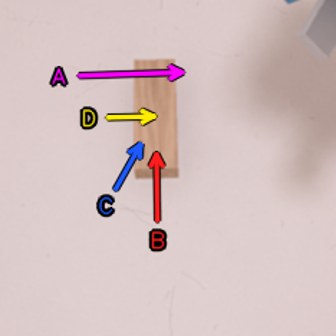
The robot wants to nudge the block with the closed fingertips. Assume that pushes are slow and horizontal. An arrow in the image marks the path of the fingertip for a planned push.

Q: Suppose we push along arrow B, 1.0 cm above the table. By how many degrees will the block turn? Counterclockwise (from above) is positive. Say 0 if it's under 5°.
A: 0
